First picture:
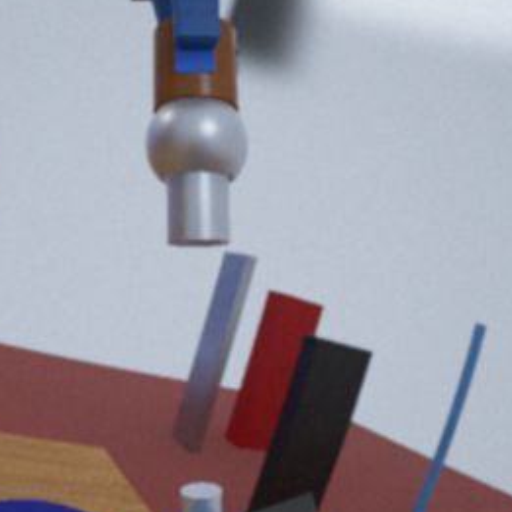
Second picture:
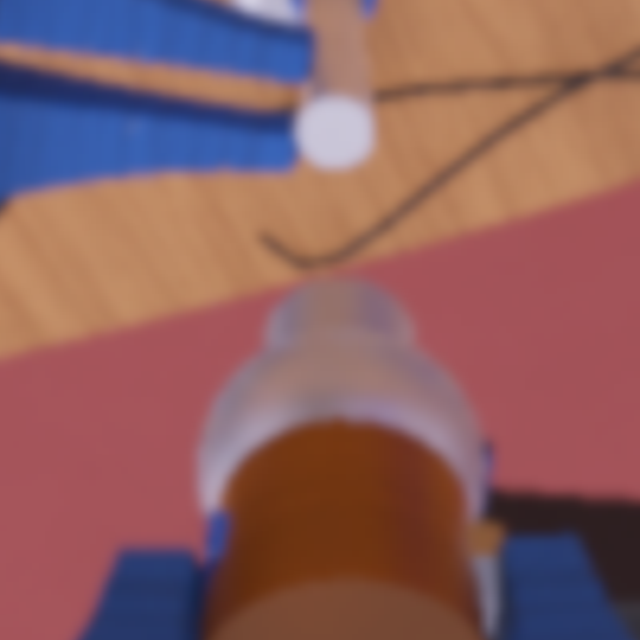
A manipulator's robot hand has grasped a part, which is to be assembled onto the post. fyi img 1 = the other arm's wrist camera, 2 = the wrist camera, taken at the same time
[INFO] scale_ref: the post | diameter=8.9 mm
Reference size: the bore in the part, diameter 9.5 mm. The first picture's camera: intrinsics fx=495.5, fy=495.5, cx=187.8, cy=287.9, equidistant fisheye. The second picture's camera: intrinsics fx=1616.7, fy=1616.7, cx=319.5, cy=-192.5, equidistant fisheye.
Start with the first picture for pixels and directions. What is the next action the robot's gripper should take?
It's lined up and straight, so guide it straight on.
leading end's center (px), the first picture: [198, 244]
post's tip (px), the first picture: [201, 490]
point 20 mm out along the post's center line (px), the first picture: [200, 402]
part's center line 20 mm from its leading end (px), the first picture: [196, 151]
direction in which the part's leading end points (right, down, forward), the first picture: [0.02, 1.00, -0.01]
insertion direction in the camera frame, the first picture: [0.02, 1.00, -0.01]
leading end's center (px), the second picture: [339, 341]
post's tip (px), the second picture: [335, 133]
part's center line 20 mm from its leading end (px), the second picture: [341, 459]
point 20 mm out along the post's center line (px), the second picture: [336, 197]
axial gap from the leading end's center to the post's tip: 53.1 mm
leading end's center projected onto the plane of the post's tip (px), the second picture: [335, 134]
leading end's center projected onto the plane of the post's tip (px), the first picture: [202, 490]
